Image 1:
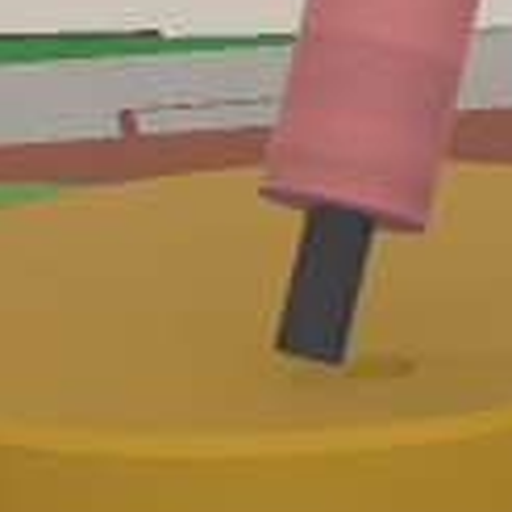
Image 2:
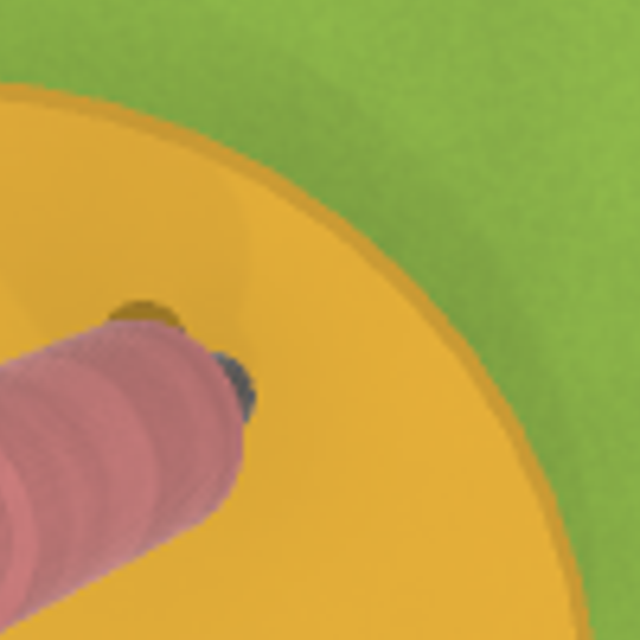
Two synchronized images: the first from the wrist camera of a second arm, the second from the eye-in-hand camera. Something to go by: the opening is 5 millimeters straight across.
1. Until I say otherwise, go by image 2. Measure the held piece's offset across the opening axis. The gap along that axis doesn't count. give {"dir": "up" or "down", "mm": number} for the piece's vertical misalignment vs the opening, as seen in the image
{"dir": "down", "mm": 2.5}
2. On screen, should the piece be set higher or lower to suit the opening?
higher
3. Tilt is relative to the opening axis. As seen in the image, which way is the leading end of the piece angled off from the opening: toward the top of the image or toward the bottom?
top
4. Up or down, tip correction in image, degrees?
Down 6°
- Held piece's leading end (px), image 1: [307, 358]
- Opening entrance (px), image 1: [380, 368]
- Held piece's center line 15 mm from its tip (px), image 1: [360, 135]
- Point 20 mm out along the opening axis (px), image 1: [368, 68]
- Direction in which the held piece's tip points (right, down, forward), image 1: [-0.21, 0.95, -0.25]
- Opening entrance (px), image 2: [142, 346]
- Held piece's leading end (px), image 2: [217, 393]
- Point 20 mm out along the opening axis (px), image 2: [148, 373]
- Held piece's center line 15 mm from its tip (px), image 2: [98, 448]
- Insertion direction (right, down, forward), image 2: [-0.08, -0.10, 0.99]
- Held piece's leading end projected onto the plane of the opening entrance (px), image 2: [216, 392]
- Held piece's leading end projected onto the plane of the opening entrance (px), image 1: [308, 375]
